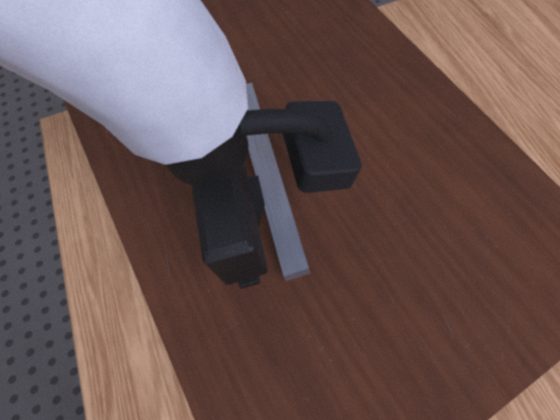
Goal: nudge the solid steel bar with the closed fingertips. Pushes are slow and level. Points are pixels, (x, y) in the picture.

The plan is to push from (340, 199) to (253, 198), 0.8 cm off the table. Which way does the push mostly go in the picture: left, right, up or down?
left

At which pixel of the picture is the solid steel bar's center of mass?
(267, 171)

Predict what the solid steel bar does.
It slides, and turns clockwise by about 20° (seen from above).
